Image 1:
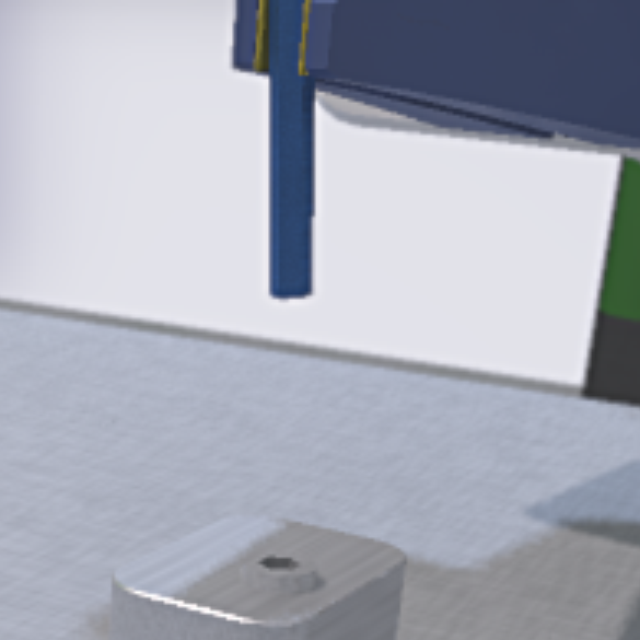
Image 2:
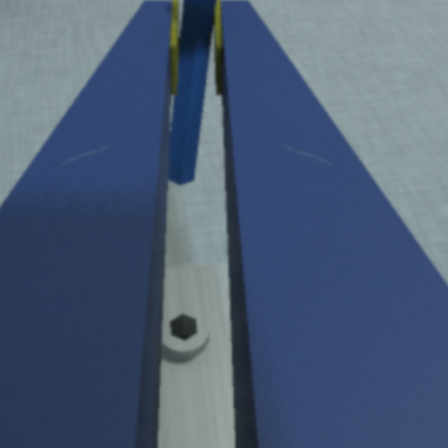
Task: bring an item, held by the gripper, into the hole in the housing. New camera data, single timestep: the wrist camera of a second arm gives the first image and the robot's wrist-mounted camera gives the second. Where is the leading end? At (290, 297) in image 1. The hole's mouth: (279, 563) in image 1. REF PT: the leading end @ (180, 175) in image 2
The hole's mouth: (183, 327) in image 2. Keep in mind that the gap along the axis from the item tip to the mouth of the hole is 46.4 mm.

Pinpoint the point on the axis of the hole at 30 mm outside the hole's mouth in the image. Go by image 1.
(295, 393)
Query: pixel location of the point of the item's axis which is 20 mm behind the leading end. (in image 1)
(291, 165)
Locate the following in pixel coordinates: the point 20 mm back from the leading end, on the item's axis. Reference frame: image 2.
(188, 104)
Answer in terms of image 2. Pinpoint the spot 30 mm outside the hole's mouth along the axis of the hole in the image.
(182, 243)
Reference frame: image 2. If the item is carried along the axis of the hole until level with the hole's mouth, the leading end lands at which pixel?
(182, 310)
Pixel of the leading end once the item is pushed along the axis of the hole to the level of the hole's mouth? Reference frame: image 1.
(266, 570)
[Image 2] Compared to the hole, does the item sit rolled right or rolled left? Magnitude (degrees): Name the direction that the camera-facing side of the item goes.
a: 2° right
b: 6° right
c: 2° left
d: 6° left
d
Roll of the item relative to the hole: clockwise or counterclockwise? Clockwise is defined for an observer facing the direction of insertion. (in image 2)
Clockwise
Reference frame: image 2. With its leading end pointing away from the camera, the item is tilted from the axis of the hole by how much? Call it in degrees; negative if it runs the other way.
0
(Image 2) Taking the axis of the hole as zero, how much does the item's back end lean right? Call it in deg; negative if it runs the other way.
5
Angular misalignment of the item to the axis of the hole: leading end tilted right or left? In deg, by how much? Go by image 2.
5° left
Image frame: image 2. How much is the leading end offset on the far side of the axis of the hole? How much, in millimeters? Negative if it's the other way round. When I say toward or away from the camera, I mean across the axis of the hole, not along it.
4.8
